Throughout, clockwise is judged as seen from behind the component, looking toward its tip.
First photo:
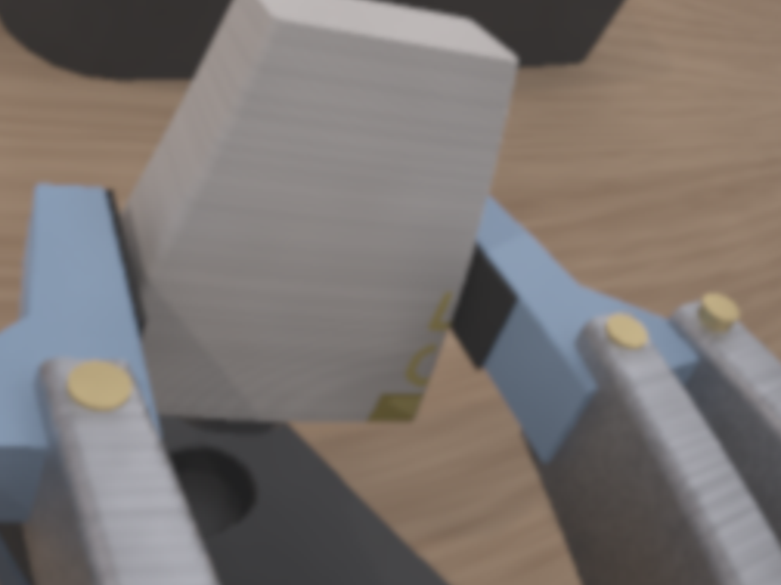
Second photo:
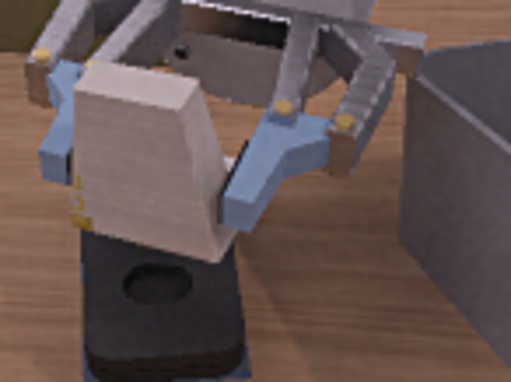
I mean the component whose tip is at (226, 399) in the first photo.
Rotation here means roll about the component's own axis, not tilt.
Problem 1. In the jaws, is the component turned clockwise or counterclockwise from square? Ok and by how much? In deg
Clockwise, 3.7°
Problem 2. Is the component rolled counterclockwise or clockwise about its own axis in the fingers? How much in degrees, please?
Clockwise, 3.7°
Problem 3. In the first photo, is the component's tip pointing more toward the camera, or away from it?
Away
